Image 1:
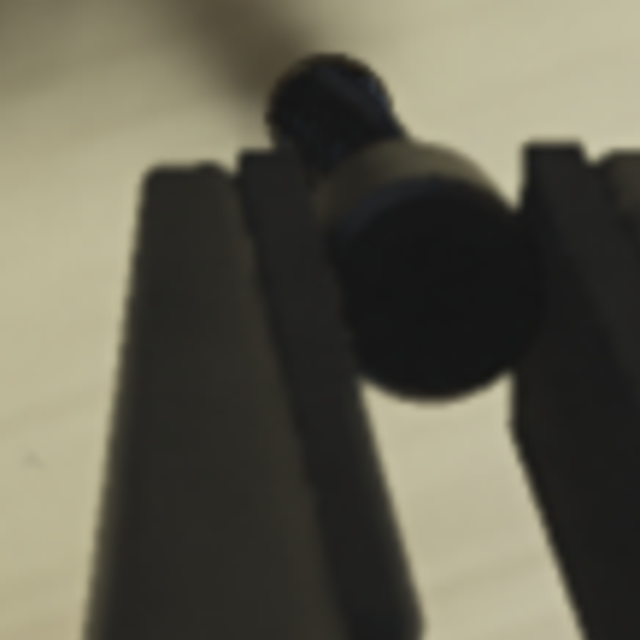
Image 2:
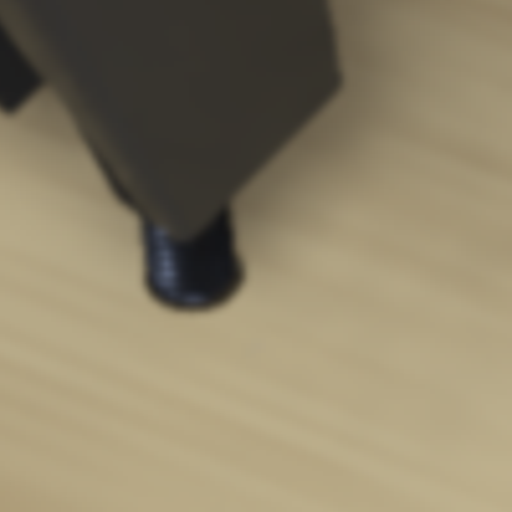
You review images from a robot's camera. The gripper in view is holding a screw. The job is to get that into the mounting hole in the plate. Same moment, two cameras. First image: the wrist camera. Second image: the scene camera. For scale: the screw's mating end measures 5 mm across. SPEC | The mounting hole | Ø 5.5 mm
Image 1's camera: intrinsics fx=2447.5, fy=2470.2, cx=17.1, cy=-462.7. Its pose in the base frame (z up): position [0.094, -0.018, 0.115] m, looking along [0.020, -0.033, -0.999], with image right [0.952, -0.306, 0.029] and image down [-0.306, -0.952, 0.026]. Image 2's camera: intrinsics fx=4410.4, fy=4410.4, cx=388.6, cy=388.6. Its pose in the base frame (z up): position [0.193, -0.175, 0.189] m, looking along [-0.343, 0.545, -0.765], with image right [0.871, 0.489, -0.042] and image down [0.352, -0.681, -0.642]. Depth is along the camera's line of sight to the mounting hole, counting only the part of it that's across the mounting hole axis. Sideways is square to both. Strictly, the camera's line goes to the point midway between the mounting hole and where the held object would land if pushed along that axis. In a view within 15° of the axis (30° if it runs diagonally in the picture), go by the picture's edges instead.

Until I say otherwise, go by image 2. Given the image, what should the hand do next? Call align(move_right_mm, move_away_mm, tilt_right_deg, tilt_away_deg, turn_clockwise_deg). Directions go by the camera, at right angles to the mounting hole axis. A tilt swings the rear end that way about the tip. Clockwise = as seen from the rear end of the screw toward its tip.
align(0.1, 0.0, 0, 0, 0)
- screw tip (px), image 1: (327, 120)
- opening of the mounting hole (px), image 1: (330, 117)
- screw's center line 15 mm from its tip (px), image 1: (396, 231)
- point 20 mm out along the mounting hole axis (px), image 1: (422, 273)
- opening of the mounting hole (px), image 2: (194, 274)
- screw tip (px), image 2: (191, 272)
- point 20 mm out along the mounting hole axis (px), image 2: (163, 8)
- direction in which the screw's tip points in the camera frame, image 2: [0.04, 0.64, 0.77]
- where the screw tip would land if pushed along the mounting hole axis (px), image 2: (192, 274)
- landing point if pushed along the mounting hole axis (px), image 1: (327, 119)
